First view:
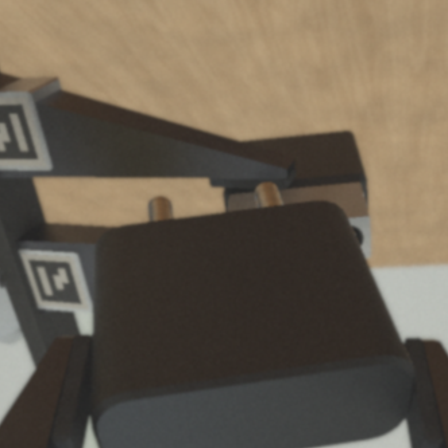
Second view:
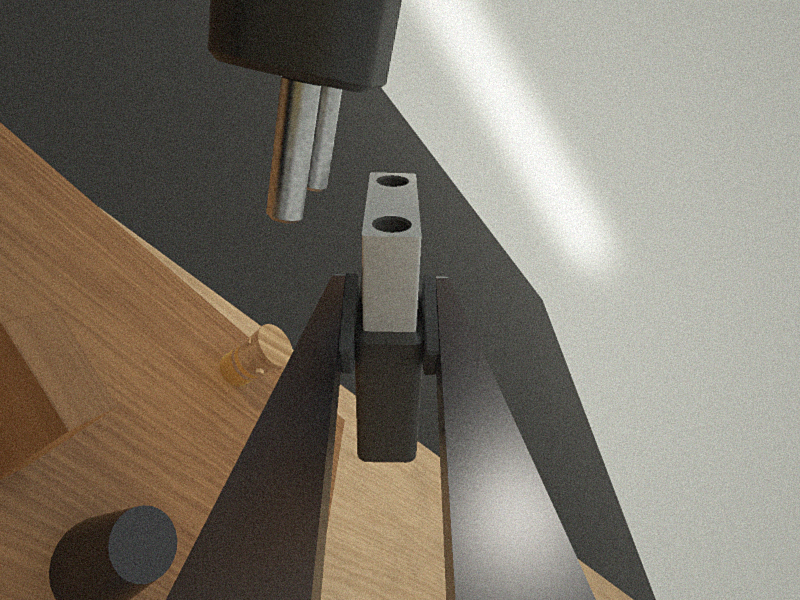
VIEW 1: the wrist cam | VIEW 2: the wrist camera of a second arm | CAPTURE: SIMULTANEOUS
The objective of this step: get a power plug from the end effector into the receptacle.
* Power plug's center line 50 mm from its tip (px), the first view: [255, 408]
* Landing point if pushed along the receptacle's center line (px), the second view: [302, 235]

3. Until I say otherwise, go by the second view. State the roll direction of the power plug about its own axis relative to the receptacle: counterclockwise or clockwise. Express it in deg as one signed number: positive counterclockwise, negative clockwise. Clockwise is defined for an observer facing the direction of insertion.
-2.8
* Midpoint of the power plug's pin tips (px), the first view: [213, 198]
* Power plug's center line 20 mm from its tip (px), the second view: [321, 45]

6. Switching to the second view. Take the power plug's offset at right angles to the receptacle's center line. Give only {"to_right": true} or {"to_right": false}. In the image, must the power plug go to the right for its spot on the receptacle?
{"to_right": true}

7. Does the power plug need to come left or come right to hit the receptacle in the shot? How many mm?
Right, 14.1 mm
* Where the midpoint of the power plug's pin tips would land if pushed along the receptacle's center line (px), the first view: [215, 187]

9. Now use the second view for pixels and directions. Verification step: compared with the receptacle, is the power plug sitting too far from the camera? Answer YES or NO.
NO

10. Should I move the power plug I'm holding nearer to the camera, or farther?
I should move it farther.
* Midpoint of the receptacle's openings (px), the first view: [298, 243]

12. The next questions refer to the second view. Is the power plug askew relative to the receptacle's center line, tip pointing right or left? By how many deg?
Left, 11.3°
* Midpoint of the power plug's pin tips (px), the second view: [299, 201]

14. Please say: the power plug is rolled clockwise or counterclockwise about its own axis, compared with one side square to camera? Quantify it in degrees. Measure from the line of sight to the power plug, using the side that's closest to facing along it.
Clockwise, 9.7°
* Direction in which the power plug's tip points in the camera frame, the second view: [-0.21, 0.90, 0.39]
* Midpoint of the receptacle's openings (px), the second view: [392, 200]
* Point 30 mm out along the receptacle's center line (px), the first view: [302, 328]

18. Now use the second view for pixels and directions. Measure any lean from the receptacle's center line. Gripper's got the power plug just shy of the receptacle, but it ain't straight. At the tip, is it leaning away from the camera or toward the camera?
Toward

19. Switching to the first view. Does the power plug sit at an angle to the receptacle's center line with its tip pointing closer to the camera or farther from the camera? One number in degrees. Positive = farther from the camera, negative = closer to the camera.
-9.1

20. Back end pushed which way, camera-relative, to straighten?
Toward the camera.
